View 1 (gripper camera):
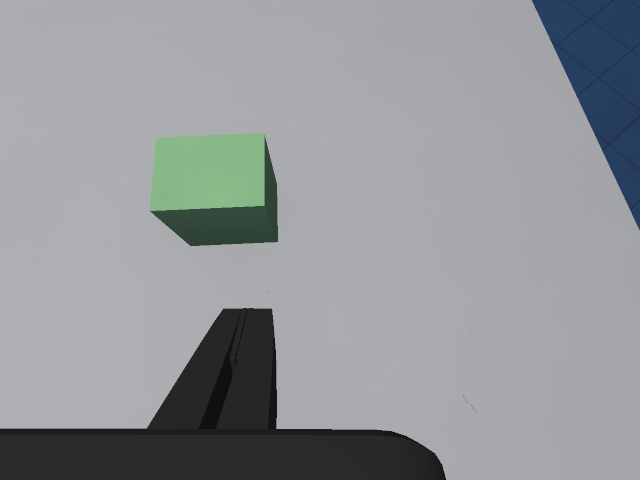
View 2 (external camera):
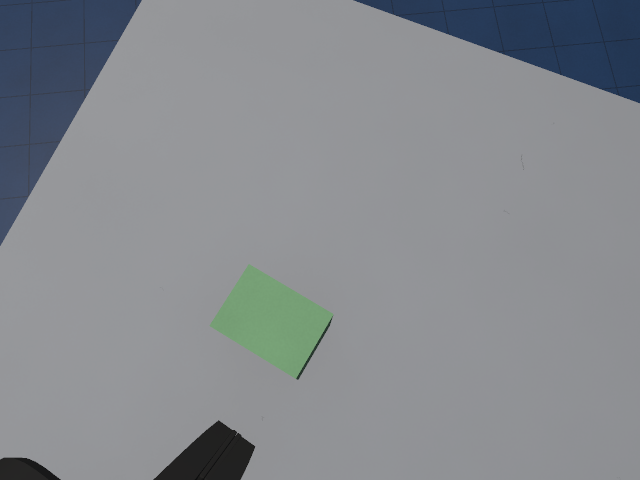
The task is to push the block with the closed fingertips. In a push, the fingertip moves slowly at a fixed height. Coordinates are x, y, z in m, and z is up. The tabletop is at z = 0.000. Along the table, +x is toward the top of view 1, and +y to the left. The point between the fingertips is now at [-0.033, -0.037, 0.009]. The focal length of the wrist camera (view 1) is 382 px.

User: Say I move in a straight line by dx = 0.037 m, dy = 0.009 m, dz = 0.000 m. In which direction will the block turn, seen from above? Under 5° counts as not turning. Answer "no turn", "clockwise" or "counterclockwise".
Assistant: no turn

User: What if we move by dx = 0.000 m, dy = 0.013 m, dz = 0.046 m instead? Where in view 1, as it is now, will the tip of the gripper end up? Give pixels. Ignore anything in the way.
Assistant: [153, 302]
